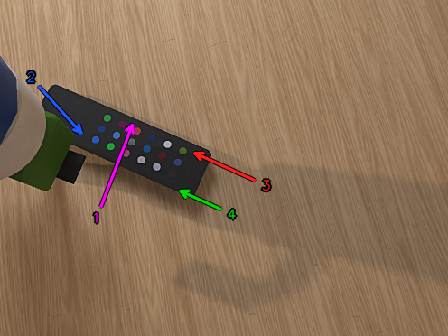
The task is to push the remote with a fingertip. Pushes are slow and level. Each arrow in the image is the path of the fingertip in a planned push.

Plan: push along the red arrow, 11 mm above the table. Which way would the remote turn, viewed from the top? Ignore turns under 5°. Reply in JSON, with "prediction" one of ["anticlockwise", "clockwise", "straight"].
{"prediction": "straight"}
